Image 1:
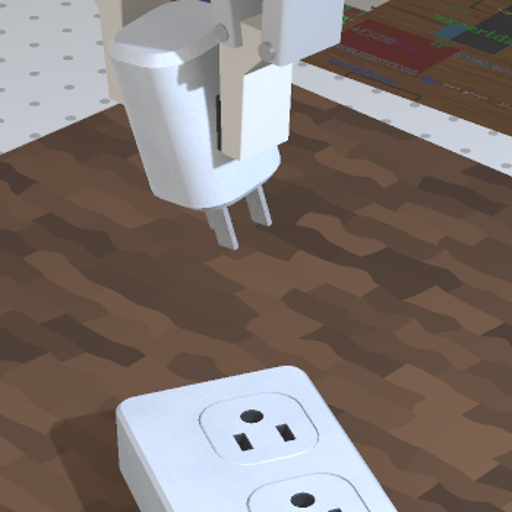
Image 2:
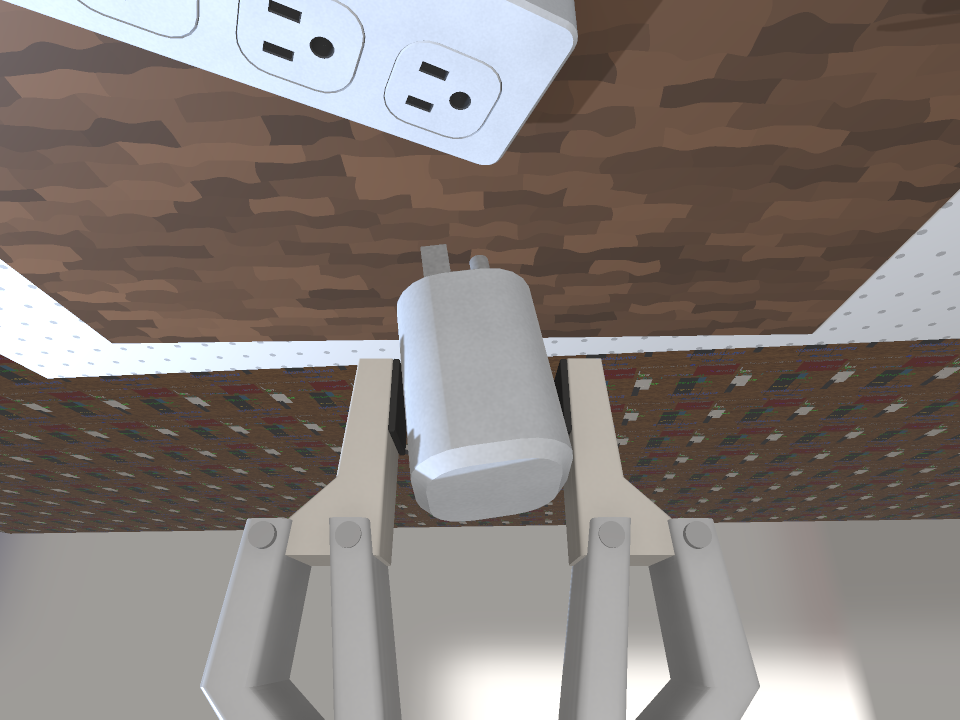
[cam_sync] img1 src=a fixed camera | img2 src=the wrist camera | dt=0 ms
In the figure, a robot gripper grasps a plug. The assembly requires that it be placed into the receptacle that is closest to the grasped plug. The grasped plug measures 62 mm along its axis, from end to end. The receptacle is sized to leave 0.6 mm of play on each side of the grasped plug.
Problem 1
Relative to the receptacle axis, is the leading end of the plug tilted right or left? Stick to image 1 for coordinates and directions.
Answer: right
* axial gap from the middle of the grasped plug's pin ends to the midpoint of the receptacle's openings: 64.2 mm
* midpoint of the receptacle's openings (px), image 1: (258, 427)
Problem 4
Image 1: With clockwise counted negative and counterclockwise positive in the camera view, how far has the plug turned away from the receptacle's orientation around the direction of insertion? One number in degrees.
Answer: +25°
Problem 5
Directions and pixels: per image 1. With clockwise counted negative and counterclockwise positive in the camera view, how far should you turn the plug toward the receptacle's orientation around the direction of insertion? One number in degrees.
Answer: -25°
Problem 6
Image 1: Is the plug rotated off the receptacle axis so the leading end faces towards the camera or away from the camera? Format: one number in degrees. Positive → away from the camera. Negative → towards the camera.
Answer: 0
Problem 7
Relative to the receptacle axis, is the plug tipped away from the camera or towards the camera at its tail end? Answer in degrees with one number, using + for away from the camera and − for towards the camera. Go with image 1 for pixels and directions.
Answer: 0
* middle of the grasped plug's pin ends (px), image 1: (233, 230)
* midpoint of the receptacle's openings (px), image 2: (442, 94)
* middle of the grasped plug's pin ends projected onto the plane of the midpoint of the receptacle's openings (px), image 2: (460, 85)
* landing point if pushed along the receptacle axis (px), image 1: (237, 424)
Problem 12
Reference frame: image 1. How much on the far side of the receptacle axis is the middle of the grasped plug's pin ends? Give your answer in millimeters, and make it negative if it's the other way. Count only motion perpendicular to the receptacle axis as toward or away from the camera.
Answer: 2.0
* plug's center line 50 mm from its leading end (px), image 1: (184, 67)
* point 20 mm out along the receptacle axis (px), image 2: (440, 142)
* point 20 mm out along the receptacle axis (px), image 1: (257, 369)
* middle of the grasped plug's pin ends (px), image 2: (455, 262)
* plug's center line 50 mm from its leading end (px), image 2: (485, 437)
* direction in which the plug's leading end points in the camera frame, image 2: [-0.15, -0.80, 0.58]
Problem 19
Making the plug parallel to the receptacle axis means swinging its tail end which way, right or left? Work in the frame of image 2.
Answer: left
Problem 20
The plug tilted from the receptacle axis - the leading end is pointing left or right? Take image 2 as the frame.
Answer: left
